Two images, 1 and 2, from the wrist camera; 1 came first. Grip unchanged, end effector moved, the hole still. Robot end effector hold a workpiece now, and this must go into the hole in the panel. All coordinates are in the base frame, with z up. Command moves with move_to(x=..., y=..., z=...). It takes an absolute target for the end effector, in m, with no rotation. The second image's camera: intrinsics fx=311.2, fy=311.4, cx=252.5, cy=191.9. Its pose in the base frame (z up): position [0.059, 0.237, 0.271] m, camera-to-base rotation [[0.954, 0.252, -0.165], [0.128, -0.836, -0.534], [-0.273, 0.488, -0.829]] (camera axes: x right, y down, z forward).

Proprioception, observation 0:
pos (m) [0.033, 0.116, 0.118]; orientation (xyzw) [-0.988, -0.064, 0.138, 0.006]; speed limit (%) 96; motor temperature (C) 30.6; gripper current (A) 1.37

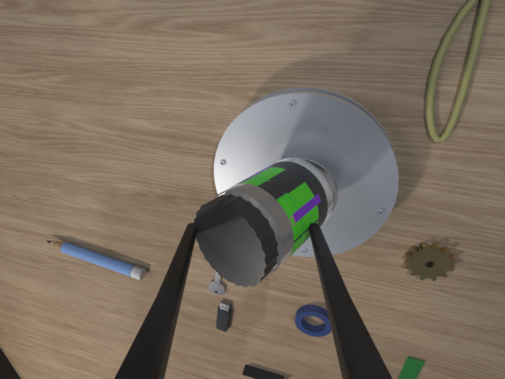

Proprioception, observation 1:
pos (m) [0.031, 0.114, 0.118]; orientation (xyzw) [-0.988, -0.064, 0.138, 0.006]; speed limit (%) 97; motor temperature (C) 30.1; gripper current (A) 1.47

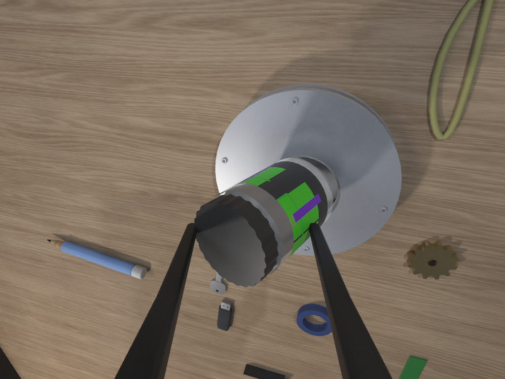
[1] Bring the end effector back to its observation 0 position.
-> move_to(x=0.033, y=0.116, z=0.118)

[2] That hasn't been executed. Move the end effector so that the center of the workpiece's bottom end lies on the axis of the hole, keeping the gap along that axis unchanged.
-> move_to(x=0.032, y=0.106, z=0.118)

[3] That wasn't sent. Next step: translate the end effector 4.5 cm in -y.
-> move_to(x=0.031, y=0.069, z=0.118)
